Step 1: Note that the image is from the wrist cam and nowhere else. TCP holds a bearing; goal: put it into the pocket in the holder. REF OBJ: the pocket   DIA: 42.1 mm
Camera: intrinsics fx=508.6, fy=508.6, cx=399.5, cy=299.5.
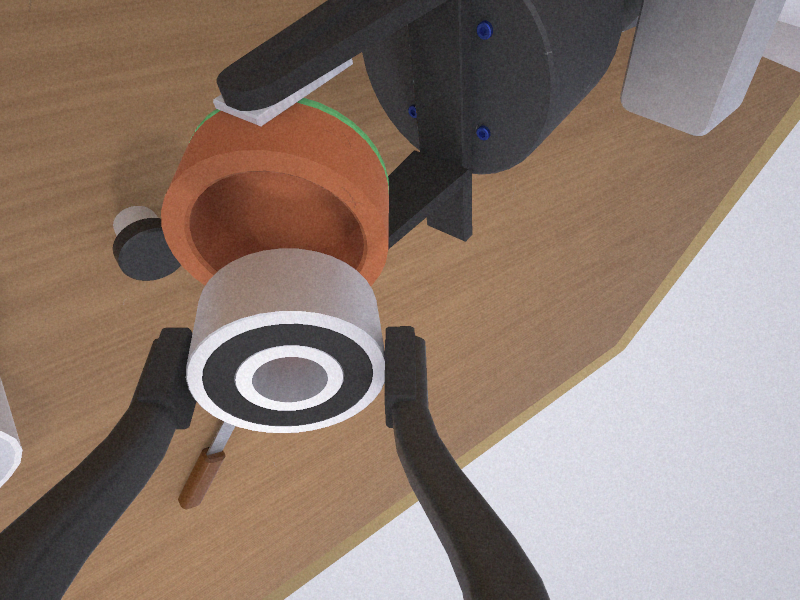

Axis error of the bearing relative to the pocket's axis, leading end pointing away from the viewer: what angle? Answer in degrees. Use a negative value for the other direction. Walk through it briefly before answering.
If it were straight, the bearing would be seen about 53° from end-on
It's seen about 46° from end-on
Its back end leans 53 - 46 = 7° toward the viewer, so its leading end points away from the viewer
Final answer: 7
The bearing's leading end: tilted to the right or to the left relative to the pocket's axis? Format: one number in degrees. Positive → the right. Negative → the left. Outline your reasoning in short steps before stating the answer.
Leading end at [290, 317]
10 mm back along its center line: [290, 349]
If it were straight, that would be at [284, 352]
The difference has a component of 4.9 px to the right
At about 4.55 px/mm, that's 4.9 / 4.55 = 1.1 mm
Its back end leans asin(1.1 / 10) = 6° that way, so its leading end points to the left
Final answer: -6
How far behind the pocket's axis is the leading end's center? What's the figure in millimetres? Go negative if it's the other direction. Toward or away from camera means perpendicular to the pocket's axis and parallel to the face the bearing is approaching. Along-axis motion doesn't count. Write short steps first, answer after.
Leading end at [290, 317], pocket at [278, 244]
Gap along the axis ≈ 16.4 mm
Pushed straight in, it lands at [299, 266]
Its miss has a component of 17.2 px away from the viewer
Scale that way ≈ 2.72 px/mm
Offset = 17.2 / 2.72 = 6.3 mm
Final answer: 6.3
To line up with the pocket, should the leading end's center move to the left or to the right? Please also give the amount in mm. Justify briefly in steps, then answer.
Leading end at [290, 317], pocket at [278, 244]
Gap along the axis ≈ 16.4 mm
Pushed straight in, it lands at [299, 266]
Its miss has a component of 24.6 px to the right
Scale that way ≈ 4.07 px/mm
Offset = 24.6 / 4.07 = 6.0 mm
Final answer: left, 6.0 mm
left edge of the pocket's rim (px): [188, 226]
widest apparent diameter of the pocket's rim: 178 px
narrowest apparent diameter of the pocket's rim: 121 px
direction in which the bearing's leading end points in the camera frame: [-0.15, -0.70, 0.70]
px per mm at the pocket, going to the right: 4.2
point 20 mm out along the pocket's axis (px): [264, 308]
